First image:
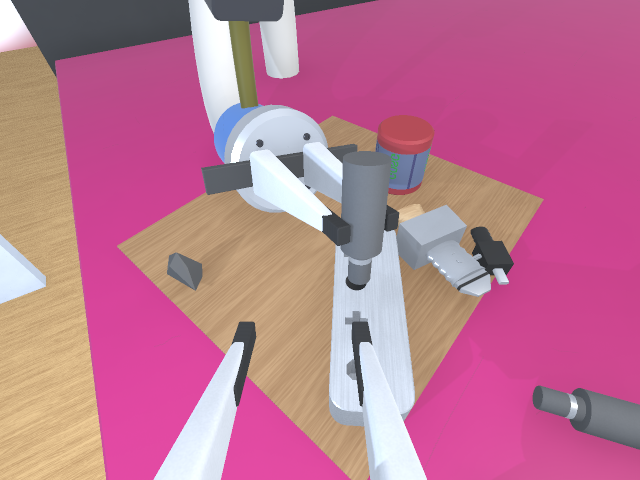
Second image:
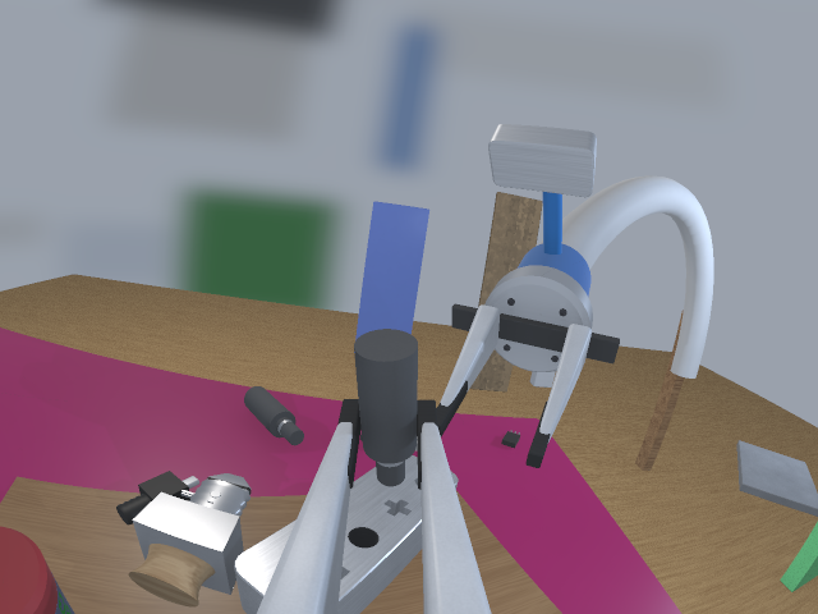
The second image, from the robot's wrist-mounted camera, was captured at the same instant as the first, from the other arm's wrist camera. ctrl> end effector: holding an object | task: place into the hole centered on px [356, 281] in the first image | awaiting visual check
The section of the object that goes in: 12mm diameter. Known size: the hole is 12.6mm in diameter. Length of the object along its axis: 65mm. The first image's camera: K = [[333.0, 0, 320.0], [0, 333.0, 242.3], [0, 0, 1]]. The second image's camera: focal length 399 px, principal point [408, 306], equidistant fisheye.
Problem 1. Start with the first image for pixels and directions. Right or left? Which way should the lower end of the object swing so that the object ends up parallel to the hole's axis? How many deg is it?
Left, 2 deg
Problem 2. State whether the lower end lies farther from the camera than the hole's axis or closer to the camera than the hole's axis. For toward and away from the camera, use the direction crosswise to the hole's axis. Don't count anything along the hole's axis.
Closer
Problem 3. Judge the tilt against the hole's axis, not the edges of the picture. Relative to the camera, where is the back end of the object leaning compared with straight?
Away from the camera
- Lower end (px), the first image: [358, 278]
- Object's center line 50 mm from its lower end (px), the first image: [364, 190]
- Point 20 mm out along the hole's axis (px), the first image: [358, 261]
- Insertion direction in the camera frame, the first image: [0.02, 0.67, 0.74]
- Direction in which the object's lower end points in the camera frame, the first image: [0.01, 0.85, 0.53]
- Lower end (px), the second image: [391, 476]
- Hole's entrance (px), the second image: [363, 537]
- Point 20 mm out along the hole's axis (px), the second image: [367, 503]
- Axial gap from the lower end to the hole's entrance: 25.4 mm
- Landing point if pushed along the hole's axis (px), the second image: [384, 519]
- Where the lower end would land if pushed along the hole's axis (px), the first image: [356, 303]
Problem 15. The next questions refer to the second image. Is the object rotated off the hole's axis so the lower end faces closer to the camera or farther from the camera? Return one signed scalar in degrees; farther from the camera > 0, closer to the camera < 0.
15
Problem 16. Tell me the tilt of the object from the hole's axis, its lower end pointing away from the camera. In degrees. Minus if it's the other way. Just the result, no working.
15
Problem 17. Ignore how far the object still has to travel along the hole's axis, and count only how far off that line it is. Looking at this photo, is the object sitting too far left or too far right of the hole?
It's sitting too far right.
